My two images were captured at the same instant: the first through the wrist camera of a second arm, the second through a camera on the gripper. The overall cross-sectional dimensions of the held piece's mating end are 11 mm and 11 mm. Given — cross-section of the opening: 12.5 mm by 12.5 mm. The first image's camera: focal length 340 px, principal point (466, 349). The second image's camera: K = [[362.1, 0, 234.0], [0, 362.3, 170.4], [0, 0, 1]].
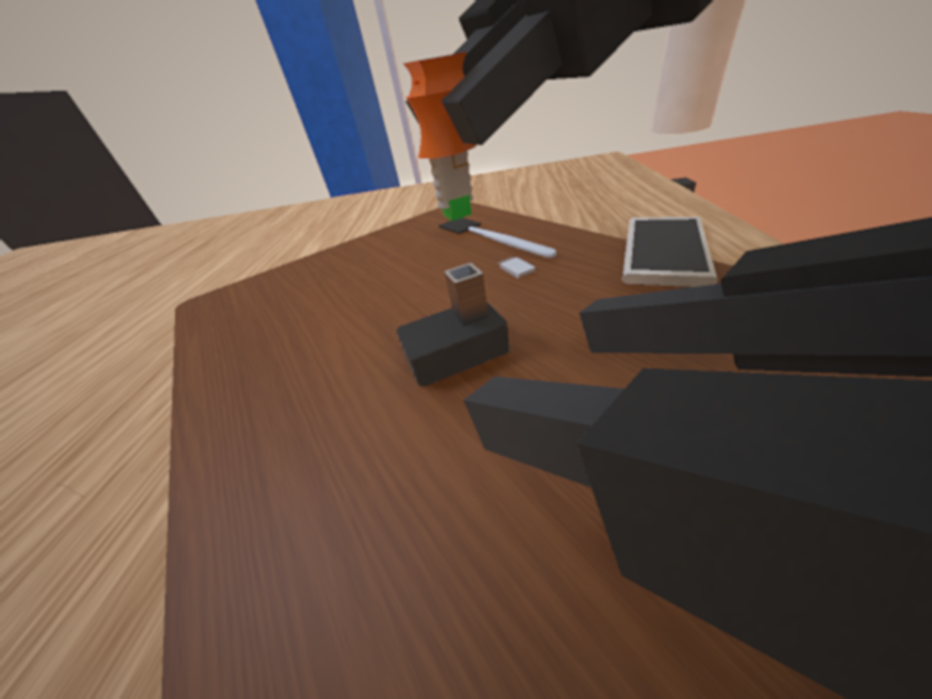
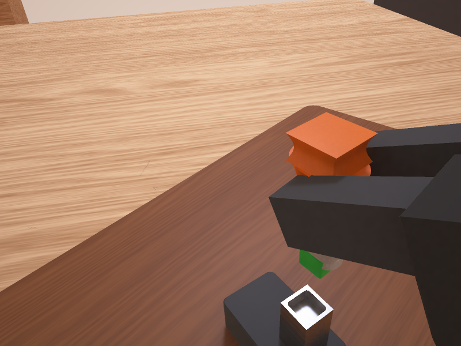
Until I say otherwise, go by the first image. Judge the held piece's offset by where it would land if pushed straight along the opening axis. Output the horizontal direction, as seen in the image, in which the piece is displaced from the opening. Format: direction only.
right
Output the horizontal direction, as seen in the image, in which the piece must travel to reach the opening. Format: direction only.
left
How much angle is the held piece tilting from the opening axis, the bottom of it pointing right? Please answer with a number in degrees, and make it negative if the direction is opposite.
-1
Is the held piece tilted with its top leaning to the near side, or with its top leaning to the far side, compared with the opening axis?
Near side
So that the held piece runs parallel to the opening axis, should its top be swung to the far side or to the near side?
Far side
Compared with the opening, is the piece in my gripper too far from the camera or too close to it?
It's too far from the camera.
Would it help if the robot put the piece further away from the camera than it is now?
No
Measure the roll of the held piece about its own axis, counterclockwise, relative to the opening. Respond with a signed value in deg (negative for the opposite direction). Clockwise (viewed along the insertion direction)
3
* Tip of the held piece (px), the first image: (457, 214)
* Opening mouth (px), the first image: (463, 272)
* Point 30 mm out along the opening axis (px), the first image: (453, 214)
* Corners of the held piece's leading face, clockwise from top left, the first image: (443, 215), (462, 209), (472, 214), (452, 221)
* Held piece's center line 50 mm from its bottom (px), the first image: (437, 83)
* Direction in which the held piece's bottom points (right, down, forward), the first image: [0.14, 0.75, 0.65]
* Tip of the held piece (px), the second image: (318, 263)
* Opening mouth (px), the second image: (306, 305)
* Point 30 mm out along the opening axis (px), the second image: (312, 258)
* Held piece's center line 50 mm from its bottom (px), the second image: (328, 154)
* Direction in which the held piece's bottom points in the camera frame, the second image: [0.08, 0.80, 0.59]
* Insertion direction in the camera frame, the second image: [0.04, 0.82, 0.57]
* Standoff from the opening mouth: 28.8 mm
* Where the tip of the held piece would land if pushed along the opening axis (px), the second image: (312, 308)
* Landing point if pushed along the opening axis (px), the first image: (466, 270)
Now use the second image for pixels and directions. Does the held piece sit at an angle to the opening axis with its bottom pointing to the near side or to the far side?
Far side
